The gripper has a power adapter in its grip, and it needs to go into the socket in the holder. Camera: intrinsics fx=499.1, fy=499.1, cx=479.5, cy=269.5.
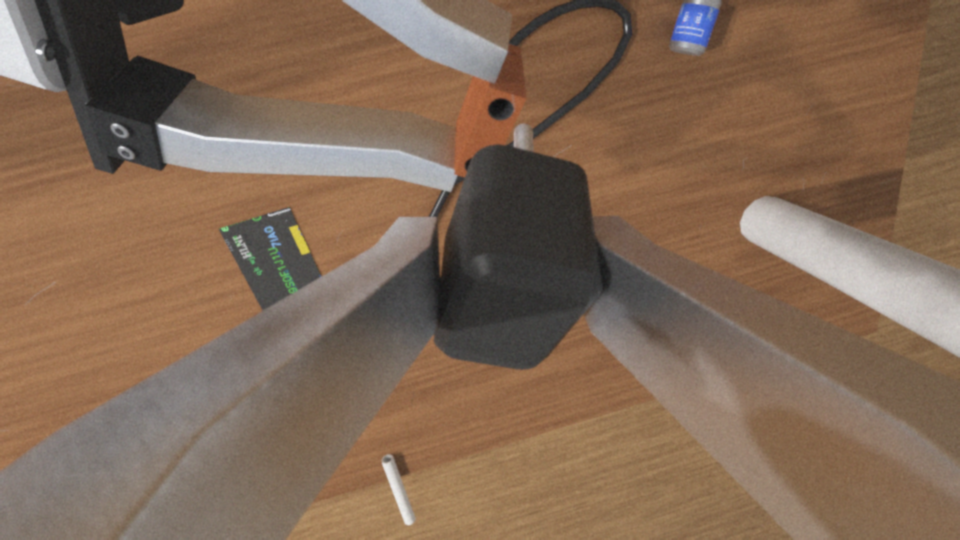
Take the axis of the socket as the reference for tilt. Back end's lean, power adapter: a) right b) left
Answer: b
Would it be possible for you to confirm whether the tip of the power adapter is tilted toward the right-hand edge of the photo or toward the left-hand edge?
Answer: It is tilted toward the right-hand edge.
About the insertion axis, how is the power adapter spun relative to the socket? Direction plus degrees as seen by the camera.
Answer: CCW 3.3°
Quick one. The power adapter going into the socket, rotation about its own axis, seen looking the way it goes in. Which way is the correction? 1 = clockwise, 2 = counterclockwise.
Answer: 1
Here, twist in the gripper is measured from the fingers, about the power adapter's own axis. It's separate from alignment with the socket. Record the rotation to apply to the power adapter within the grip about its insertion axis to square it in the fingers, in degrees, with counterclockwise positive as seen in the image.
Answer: +15.7°
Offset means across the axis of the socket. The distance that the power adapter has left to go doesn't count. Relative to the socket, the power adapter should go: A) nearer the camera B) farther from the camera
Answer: A
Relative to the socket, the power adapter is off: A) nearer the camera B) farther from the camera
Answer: B
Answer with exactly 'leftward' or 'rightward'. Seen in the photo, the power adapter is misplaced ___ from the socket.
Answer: rightward
